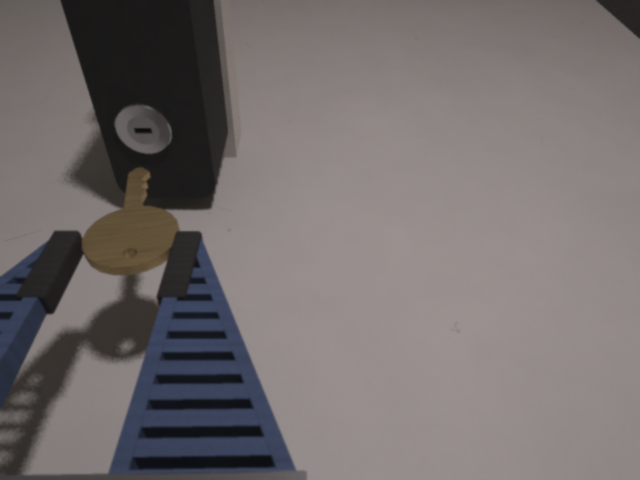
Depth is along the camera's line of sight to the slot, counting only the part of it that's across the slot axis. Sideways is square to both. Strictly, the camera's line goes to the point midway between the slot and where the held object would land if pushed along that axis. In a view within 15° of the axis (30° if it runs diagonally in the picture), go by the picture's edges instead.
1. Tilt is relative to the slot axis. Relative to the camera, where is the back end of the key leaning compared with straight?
Toward the camera
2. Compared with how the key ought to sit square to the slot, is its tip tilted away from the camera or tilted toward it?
Away from the camera
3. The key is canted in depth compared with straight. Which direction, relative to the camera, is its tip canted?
Away from the camera
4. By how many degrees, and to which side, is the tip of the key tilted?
9.3° to the left
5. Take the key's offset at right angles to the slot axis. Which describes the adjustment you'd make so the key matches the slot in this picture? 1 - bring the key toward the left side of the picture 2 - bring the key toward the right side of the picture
1
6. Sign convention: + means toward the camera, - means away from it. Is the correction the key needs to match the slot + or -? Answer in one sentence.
The correction is -.
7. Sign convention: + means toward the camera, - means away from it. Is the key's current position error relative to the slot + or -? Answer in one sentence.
The error is +.
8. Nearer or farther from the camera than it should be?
nearer
